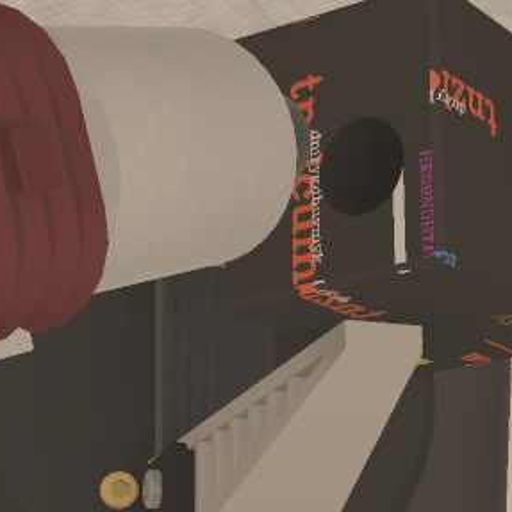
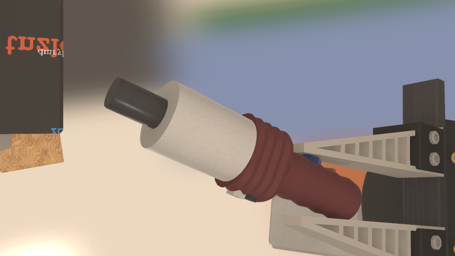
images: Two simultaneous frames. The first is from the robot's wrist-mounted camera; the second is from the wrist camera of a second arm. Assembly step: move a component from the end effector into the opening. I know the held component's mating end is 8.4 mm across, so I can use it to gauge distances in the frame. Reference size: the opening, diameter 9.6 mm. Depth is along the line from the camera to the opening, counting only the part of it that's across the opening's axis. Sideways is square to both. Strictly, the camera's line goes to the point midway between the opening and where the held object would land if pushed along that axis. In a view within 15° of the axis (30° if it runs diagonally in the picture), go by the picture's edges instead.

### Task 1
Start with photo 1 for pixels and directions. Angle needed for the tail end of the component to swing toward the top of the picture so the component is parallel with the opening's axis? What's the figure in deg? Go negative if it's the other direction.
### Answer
15
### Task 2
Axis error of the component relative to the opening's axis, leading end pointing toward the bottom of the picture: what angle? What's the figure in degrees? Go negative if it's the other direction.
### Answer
-15
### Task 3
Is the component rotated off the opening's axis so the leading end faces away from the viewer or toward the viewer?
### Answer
Away
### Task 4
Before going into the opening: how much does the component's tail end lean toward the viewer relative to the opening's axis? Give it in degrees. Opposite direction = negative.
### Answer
19
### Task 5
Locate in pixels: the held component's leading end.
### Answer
(269,139)
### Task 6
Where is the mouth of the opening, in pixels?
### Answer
(361,166)
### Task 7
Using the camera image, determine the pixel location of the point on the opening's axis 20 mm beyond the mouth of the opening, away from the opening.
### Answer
(220,92)
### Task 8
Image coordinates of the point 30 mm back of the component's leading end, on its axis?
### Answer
(67,162)
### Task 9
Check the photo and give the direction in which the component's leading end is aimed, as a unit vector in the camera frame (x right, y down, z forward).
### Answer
[0.29, -0.23, 0.93]
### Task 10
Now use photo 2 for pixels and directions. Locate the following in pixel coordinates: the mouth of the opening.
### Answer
(58,85)
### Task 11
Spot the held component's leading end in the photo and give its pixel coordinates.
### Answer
(112,91)
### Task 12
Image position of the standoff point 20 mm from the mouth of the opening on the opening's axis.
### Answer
(142,87)
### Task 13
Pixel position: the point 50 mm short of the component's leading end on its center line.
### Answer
(266,164)
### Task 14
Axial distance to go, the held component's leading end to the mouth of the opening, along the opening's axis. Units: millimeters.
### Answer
12.2 mm
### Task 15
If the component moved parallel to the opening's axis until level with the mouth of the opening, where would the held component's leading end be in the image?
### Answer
(58,90)
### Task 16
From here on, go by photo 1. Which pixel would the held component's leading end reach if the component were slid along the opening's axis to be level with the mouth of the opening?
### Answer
(352,180)
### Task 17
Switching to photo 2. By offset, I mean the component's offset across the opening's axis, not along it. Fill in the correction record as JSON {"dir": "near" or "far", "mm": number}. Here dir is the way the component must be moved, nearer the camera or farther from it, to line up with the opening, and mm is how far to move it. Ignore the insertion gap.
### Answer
{"dir": "far", "mm": 1.1}
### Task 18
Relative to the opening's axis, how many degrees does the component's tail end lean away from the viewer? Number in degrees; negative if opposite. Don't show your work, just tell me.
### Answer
5
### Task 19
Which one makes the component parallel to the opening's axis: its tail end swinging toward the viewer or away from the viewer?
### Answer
Toward
